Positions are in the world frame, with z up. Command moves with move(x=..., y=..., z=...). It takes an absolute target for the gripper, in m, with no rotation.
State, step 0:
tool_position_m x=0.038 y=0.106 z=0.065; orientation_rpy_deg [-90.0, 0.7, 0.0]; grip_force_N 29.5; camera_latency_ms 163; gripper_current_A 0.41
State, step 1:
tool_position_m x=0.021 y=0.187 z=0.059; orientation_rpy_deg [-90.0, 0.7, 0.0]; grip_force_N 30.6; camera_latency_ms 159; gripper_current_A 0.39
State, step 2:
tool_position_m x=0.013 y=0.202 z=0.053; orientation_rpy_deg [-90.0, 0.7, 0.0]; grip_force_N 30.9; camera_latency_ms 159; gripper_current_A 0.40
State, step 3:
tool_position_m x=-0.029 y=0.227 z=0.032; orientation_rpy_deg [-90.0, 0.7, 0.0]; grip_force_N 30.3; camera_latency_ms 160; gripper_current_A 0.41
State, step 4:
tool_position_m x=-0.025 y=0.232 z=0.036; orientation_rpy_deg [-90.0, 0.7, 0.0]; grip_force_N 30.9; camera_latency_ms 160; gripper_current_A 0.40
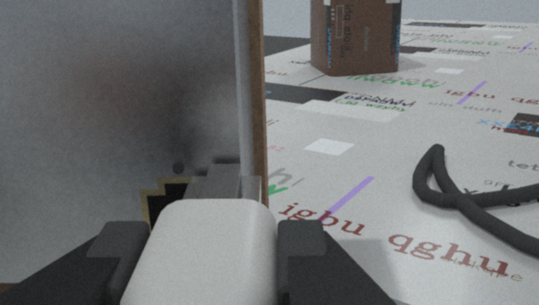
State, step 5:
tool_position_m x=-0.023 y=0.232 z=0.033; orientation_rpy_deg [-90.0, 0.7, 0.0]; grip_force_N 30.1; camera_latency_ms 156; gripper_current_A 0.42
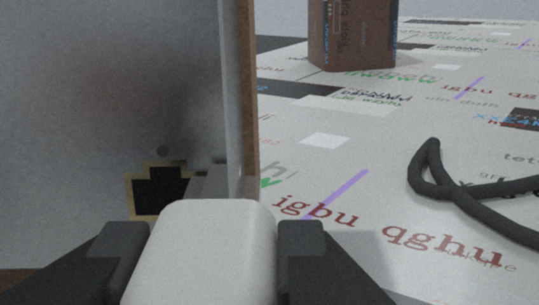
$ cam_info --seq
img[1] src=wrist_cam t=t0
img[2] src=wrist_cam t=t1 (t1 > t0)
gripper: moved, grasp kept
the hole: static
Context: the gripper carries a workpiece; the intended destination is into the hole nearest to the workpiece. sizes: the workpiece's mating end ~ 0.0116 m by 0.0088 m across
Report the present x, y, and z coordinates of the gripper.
x=-0.023 y=0.232 z=0.033
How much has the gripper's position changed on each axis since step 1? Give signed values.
x=-0.044 y=0.045 z=-0.026
